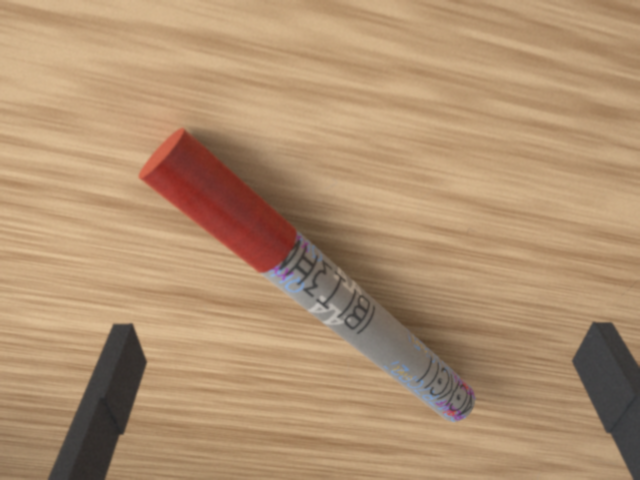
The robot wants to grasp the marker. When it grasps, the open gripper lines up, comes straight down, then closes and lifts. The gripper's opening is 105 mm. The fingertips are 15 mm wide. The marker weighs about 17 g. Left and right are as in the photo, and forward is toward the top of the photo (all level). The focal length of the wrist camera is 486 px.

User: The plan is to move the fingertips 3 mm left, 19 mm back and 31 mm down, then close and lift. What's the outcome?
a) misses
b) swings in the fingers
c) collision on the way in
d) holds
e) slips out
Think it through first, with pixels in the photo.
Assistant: Open fingertips: [174, 301] and [509, 300]
Their height above the table: 6 mm
Way in: clear.
The fingers overlap it by 10 mm from their tips.
Width at the pads: 32 mm
Once gripped, the pads press on it head-on.
Weight: about 17 g
Center of mass: [341, 304], 0 mm horizontally from the middle of where it's gripped
The pads can hold that.
Answer: d

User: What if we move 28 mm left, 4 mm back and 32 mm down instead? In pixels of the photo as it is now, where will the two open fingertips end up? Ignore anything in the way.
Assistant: [78, 264] and [436, 264]

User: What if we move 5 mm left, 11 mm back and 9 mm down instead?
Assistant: [140, 340] and [532, 339]

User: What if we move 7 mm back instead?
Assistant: [147, 360] and [571, 359]
